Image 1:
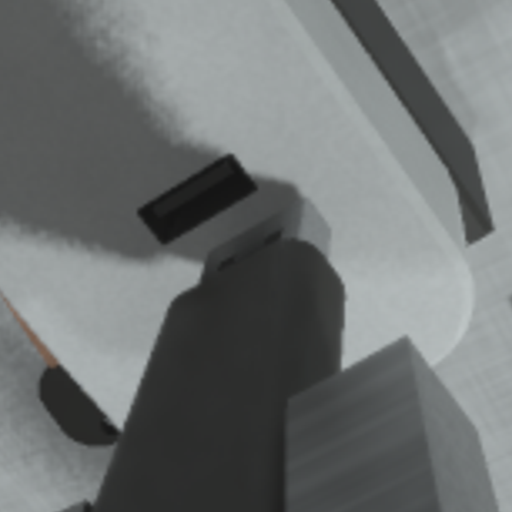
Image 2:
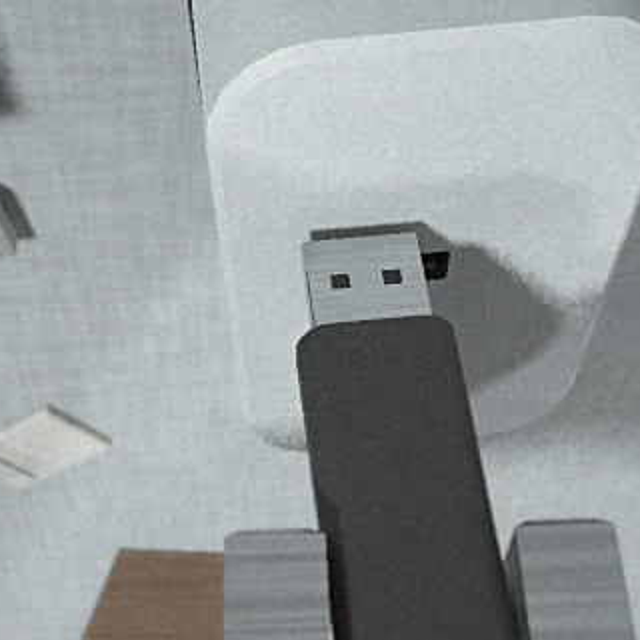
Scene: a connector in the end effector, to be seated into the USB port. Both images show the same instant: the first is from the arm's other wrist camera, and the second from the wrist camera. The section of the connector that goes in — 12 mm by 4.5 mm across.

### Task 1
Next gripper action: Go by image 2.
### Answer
Shift the connector 3.4 mm to the right and 7.4 mm further from the camera. Then slide it straight in.

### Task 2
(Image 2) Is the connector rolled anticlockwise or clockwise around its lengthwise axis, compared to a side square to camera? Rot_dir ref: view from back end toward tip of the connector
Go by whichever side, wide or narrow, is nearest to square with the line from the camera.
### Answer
Clockwise
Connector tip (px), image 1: [269, 240]
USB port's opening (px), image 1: [196, 200]
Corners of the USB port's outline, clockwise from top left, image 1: [134, 210], [231, 151], [259, 189], [162, 247]
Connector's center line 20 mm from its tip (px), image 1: [244, 352]
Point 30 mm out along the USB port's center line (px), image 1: [127, 369]
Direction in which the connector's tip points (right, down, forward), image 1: [0.08, -0.25, 0.96]
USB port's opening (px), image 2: [393, 270]
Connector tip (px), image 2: [357, 249]
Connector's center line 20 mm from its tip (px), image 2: [385, 411]
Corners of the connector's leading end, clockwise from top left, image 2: [301, 240], [416, 230], [412, 258], [301, 268]
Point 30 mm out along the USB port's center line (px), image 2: [437, 508]
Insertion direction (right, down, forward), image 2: [-0.12, -0.90, 0.42]
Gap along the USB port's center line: 2.3 mm
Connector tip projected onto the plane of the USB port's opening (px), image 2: [355, 232]
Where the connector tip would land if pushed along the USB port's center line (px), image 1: [271, 230]

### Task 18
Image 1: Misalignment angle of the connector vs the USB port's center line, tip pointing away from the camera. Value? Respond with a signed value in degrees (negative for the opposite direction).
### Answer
0
